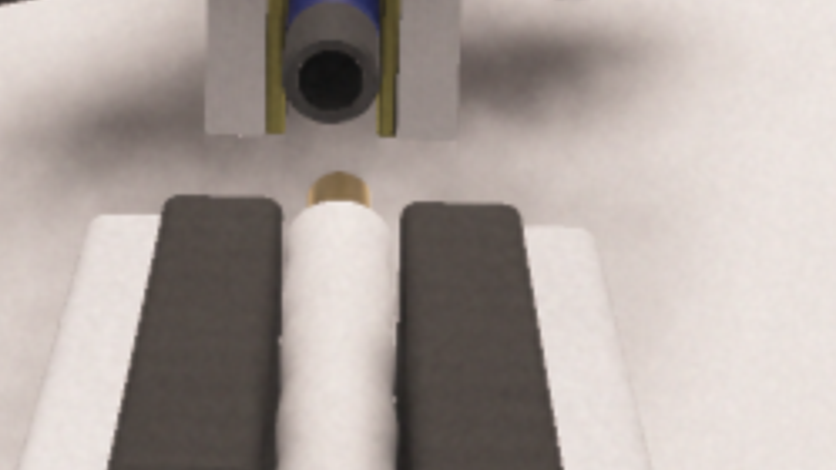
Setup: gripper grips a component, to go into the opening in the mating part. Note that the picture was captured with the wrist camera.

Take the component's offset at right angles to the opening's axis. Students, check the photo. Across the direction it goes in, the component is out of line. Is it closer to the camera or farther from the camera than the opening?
Farther

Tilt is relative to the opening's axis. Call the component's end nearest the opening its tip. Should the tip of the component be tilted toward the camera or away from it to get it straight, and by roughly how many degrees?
Away from the camera, 6°

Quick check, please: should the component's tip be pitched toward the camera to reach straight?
No

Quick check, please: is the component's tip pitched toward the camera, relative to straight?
Yes

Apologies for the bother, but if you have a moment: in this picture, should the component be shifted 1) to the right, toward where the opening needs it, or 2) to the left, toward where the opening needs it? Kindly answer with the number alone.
2
